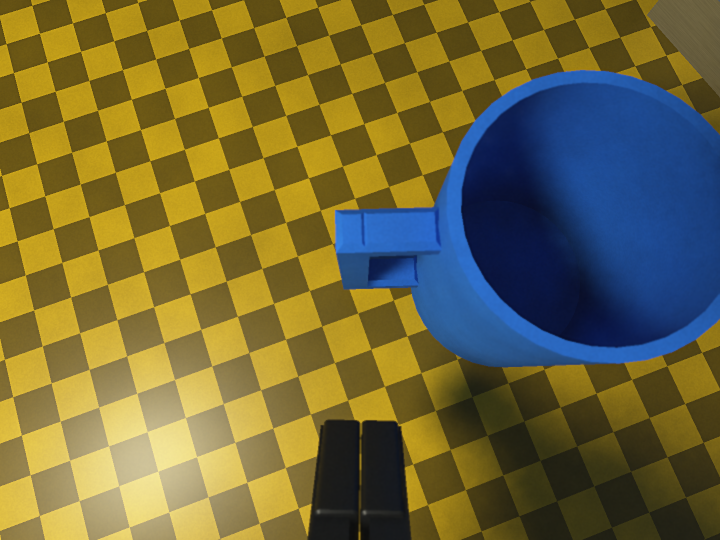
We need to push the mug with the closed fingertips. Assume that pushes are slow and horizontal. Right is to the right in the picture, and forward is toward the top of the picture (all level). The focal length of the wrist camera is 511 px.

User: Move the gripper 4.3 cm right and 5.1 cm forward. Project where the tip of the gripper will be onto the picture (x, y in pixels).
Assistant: (507, 267)

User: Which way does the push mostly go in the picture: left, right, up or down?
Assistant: up

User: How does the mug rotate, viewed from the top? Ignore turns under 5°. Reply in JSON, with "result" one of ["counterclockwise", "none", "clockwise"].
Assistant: {"result": "none"}
